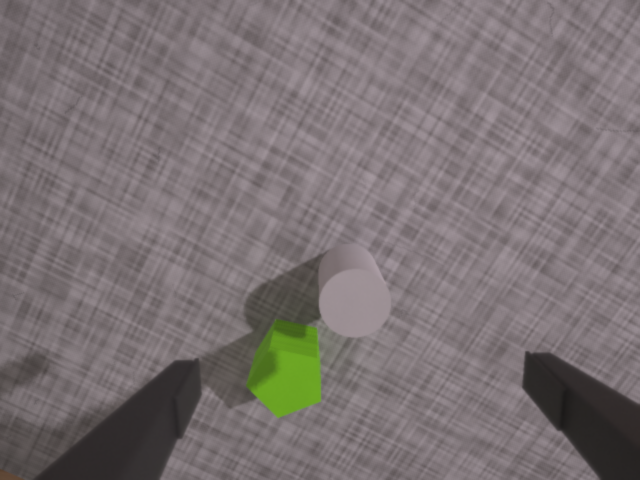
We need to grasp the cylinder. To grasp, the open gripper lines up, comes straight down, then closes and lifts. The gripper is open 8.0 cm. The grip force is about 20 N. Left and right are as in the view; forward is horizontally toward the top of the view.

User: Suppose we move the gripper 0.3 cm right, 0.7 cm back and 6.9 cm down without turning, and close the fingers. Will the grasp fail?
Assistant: Yes.

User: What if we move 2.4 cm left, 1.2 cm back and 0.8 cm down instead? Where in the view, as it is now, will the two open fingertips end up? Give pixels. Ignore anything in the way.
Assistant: (121, 404) and (417, 397)

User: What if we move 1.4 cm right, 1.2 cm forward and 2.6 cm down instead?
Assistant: (266, 294) and (535, 289)

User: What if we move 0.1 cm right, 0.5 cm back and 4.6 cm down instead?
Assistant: (238, 321) and (467, 316)
